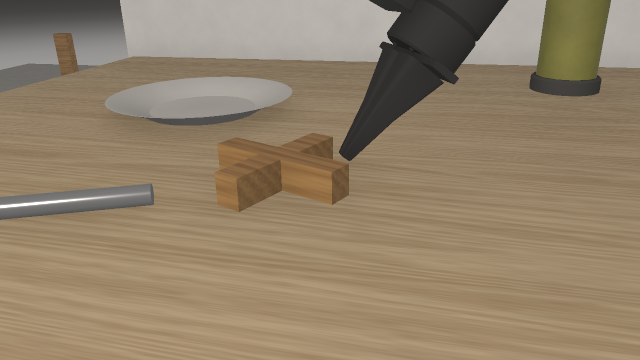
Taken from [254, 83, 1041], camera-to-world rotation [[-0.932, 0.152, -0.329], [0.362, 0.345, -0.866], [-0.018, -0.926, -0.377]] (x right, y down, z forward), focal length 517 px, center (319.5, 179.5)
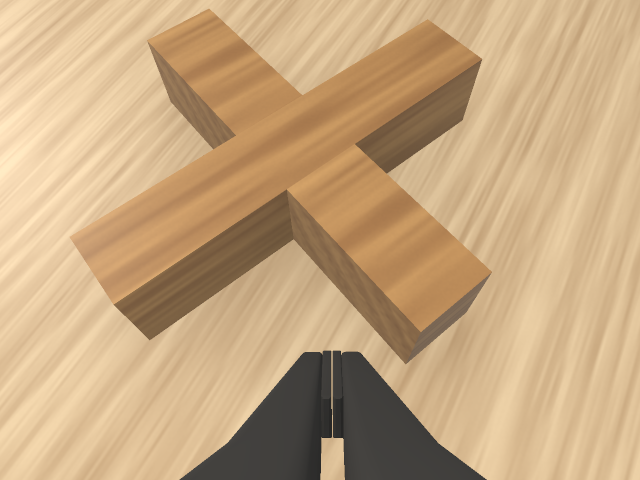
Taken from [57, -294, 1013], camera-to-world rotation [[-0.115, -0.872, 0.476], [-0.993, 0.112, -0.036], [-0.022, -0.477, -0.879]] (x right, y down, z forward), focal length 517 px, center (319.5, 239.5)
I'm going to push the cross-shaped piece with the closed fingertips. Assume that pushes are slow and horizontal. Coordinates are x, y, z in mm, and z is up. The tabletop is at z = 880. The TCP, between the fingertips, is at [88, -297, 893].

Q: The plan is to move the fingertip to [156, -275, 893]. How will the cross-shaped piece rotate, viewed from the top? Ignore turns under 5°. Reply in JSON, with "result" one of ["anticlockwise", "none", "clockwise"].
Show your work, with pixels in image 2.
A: The push goes from [331, 367] to [227, 146].
In image 2, it goes mostly up.
The center of mass is at [297, 169].
The push's line passes left of the center of mass.
Pushing up, left of the center of mass, turns it clockwise.
Answer: {"result": "clockwise"}
